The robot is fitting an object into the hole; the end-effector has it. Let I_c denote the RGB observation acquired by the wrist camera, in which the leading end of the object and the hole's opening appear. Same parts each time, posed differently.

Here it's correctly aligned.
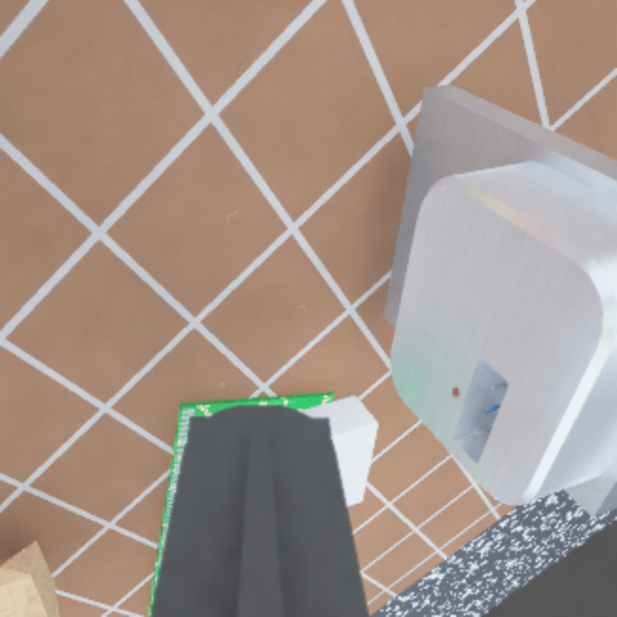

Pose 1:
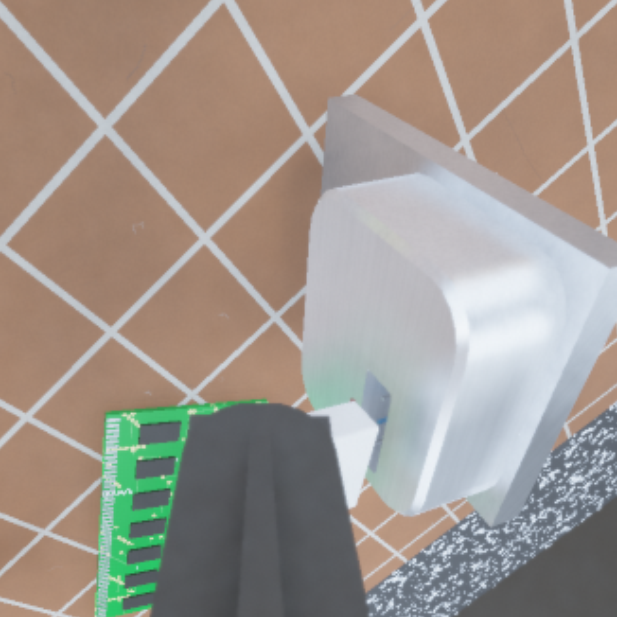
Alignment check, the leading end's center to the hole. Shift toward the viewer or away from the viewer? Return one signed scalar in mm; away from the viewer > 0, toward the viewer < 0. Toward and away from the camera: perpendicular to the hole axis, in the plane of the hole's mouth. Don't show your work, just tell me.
3.8
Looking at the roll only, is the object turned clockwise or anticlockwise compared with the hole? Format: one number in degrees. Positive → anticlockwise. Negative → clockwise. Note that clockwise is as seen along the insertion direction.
0
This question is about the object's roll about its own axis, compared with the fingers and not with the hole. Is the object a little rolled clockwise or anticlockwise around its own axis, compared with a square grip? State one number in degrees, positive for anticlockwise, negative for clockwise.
0
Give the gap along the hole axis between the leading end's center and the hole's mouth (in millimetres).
7.2 mm

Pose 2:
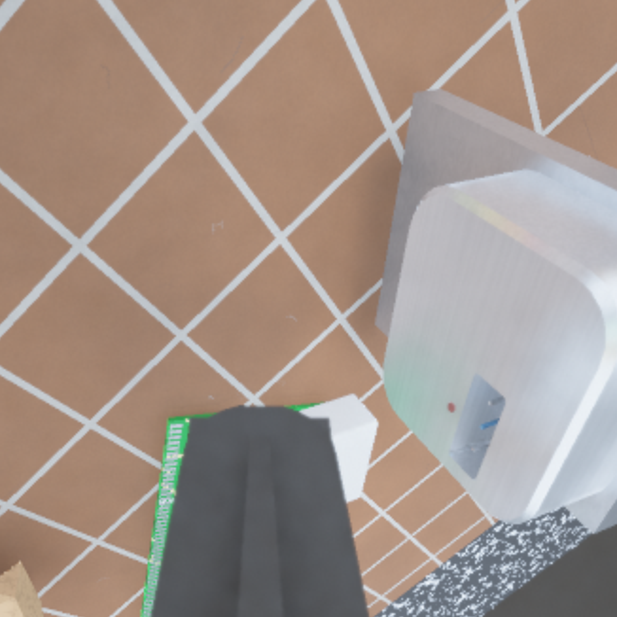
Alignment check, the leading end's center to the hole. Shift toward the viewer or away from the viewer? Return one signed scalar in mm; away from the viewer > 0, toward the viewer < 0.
-3.6
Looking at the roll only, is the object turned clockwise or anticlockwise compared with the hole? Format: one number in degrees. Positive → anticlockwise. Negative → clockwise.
-2
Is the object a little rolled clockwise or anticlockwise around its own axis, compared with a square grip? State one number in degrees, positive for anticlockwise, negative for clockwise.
-2
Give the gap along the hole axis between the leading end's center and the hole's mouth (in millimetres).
23.2 mm

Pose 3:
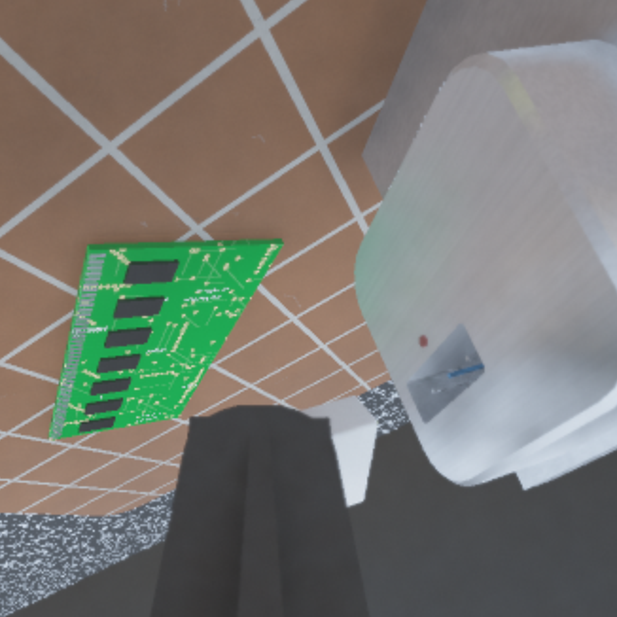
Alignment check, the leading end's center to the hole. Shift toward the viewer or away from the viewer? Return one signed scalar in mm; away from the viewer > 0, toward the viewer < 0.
-14.1
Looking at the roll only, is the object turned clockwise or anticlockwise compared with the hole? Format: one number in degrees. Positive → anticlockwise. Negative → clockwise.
27
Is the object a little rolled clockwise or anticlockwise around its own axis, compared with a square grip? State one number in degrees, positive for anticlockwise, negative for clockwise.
0
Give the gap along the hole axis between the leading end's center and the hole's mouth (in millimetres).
11.6 mm

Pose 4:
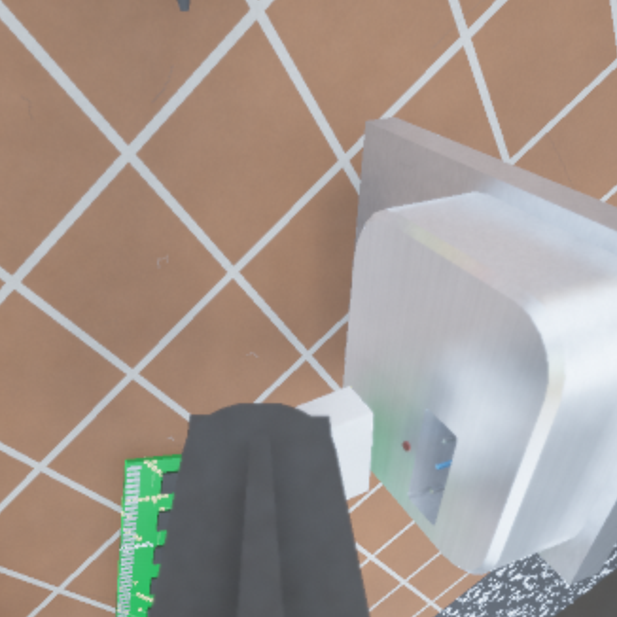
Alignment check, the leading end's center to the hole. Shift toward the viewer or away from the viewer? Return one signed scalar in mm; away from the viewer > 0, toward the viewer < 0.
-7.3
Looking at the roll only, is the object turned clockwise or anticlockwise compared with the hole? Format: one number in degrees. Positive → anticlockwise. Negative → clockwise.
-4
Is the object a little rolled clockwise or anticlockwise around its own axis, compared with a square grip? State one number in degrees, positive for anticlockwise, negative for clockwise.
0
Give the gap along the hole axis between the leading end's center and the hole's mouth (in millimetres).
7.7 mm
